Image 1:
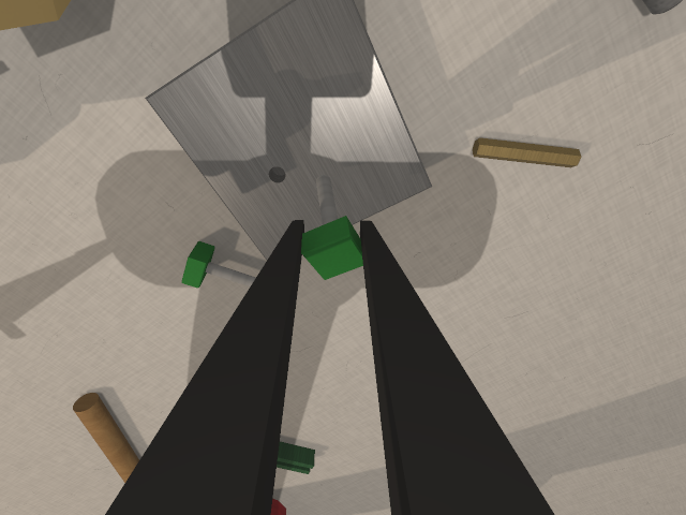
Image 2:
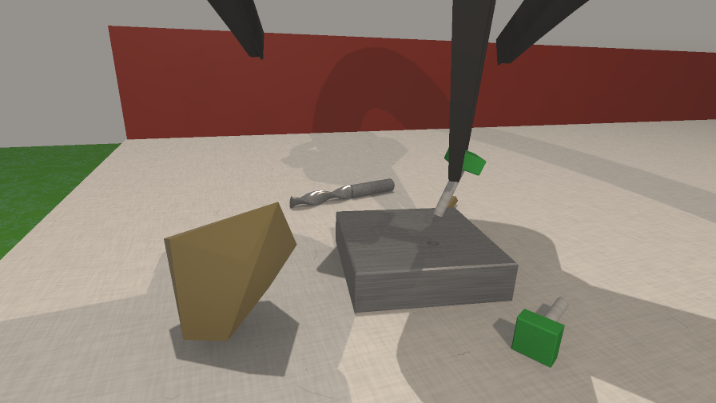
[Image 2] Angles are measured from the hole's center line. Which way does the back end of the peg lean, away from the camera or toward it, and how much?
Away from the camera, 5 degrees.
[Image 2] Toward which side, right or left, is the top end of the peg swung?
right
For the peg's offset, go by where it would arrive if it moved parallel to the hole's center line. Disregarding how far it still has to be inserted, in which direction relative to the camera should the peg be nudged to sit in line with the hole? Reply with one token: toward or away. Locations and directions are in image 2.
toward
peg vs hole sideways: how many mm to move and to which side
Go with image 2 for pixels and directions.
1.0 mm, left
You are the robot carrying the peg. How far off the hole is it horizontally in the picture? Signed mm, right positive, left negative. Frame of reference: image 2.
+1.0 mm
